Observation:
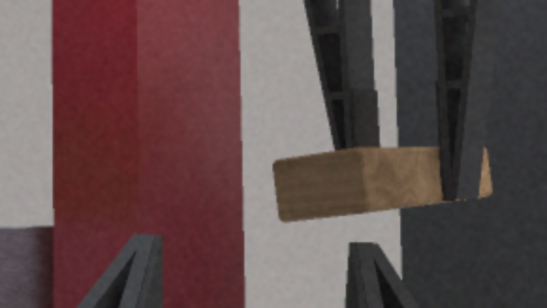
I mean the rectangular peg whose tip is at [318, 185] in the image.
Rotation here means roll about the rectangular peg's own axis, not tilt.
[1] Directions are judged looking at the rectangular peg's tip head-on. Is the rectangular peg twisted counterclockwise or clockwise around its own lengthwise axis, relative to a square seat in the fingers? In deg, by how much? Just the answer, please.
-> 4.7° counterclockwise
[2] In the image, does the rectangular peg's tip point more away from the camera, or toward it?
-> toward
